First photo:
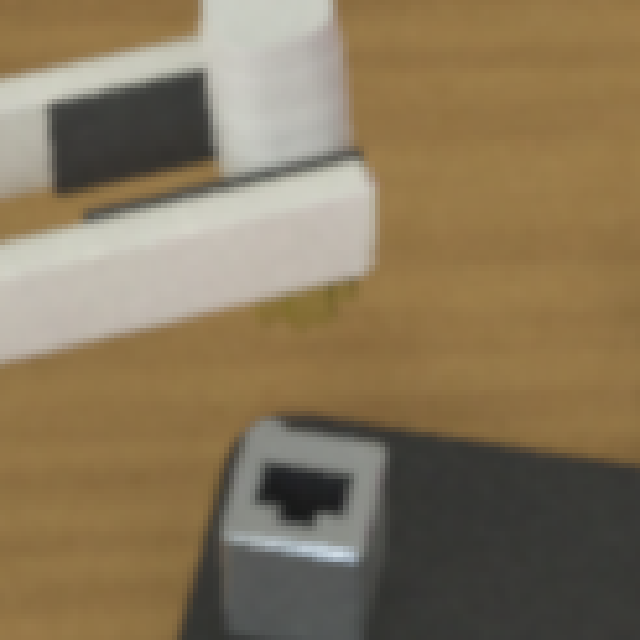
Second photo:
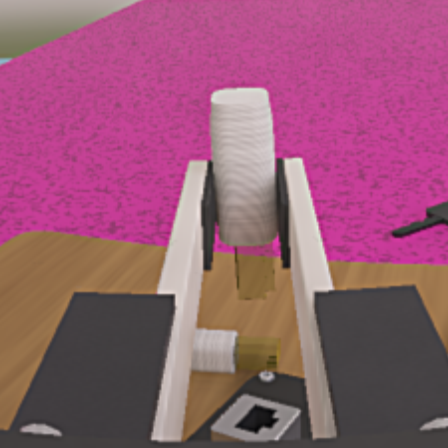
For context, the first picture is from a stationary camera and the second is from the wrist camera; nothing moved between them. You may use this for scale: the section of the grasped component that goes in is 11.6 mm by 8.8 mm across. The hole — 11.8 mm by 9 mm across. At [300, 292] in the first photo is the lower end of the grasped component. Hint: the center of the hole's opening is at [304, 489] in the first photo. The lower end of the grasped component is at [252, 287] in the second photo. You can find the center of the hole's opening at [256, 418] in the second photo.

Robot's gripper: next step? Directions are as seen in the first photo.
Swing the grasped component's tail end 3° right, pivoting on its lower end. Roll it 29° clockwise, as seen from its tail end. Then guide it straight in.
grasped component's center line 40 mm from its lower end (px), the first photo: [274, 58]
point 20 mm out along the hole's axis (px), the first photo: [302, 396]
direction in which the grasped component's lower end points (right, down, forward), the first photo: [0.03, 0.63, 0.78]
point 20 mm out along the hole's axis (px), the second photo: [254, 357]
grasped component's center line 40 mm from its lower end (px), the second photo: [242, 134]
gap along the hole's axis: 4.06 cm
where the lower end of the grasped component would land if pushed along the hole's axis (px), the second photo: [256, 418]
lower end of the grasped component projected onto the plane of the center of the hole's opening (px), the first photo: [304, 489]
